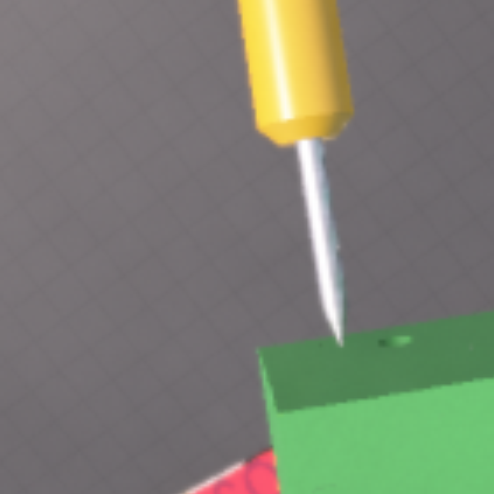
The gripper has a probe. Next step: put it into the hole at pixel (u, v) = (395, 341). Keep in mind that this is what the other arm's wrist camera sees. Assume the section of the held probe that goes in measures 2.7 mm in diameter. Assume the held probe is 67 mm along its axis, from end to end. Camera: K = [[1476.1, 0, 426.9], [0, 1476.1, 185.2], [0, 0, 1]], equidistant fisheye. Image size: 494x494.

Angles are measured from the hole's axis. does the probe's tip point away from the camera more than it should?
no

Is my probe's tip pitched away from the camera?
No.

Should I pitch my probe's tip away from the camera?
Yes.

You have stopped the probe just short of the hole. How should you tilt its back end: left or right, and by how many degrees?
Right, 1.7°

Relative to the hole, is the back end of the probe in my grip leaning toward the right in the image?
No

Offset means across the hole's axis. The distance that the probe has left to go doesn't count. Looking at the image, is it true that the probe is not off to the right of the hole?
Yes

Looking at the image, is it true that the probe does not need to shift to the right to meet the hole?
No

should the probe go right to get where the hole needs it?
yes
